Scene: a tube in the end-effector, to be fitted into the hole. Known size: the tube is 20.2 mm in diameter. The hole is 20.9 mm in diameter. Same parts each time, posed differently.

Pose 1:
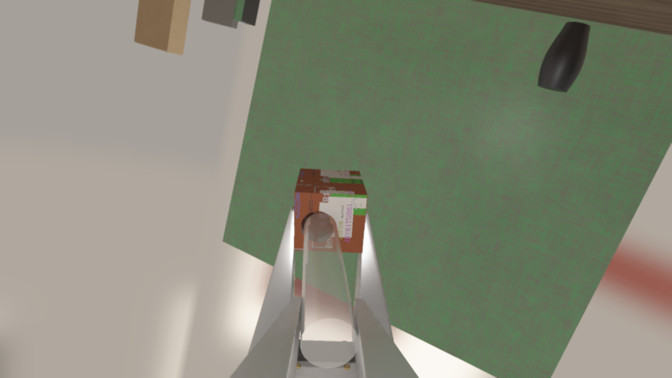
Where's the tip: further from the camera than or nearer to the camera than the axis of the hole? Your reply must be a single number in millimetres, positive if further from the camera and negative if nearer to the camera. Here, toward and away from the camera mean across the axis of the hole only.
0.1
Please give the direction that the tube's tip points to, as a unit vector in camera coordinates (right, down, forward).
[-0.06, -0.28, 0.96]

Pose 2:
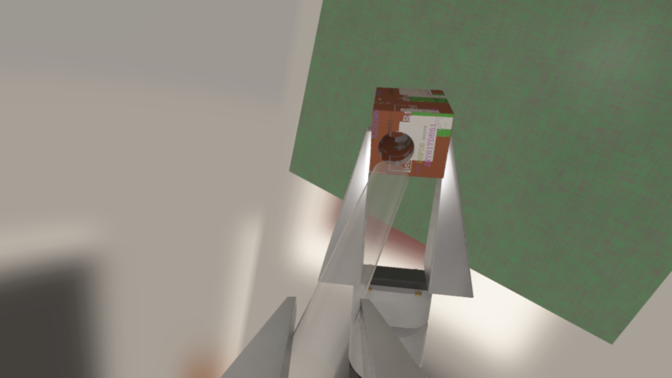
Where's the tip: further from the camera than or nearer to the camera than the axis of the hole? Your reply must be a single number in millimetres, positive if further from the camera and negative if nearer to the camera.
8.8
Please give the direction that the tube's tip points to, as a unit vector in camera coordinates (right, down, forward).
[0.37, -0.65, 0.66]

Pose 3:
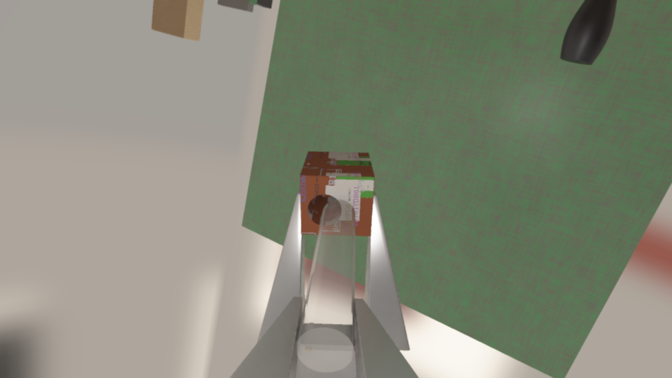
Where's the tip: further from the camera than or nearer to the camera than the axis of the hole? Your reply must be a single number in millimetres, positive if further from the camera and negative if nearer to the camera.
1.6
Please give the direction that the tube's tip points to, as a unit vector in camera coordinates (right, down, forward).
[0.06, -0.38, 0.92]

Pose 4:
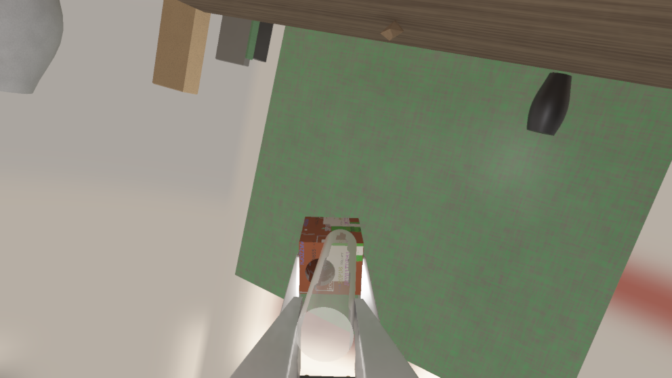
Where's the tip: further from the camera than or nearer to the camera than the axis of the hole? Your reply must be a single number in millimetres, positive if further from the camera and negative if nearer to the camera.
-29.3
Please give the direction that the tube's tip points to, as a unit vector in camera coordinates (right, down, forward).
[0.07, -0.15, 0.99]

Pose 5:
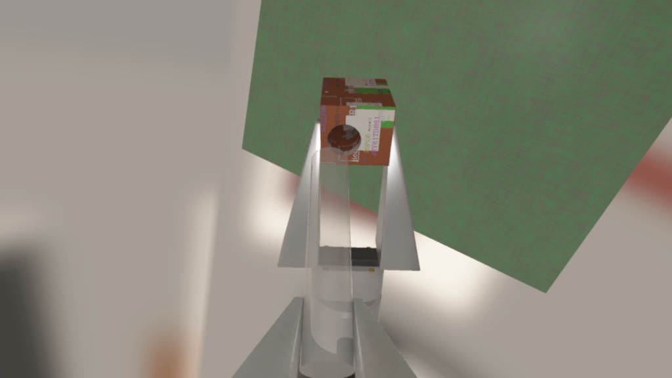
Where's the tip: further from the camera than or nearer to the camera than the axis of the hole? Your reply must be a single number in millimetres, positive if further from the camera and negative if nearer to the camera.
-0.5
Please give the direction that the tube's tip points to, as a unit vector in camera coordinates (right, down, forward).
[0.00, -0.75, 0.67]

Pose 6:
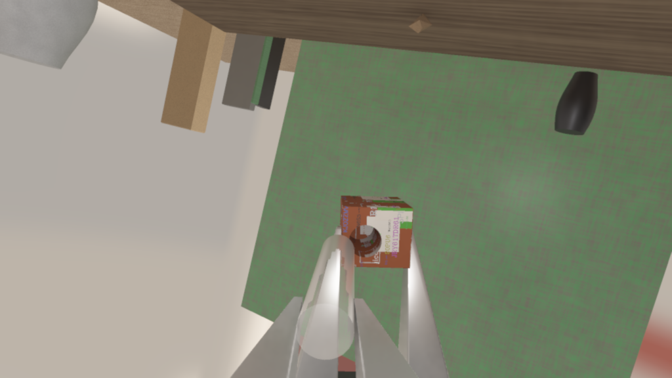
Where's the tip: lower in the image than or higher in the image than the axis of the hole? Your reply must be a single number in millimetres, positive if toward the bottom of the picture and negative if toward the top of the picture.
4.8
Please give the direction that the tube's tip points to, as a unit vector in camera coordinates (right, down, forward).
[0.06, -0.11, 0.99]

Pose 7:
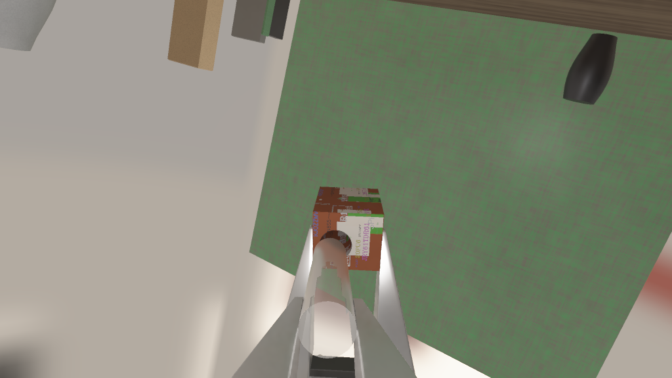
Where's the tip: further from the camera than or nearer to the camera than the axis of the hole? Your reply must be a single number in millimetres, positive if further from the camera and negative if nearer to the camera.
4.0
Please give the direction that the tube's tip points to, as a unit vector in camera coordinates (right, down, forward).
[0.00, -0.08, 1.00]

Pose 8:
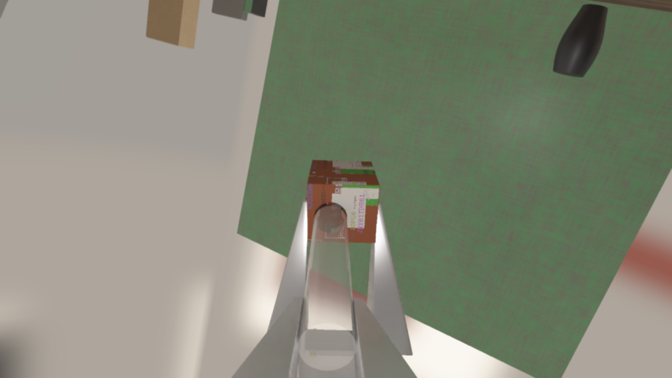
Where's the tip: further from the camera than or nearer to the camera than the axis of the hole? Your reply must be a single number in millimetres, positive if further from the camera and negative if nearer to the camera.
0.0
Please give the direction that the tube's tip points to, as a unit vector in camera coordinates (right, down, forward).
[0.01, -0.33, 0.94]
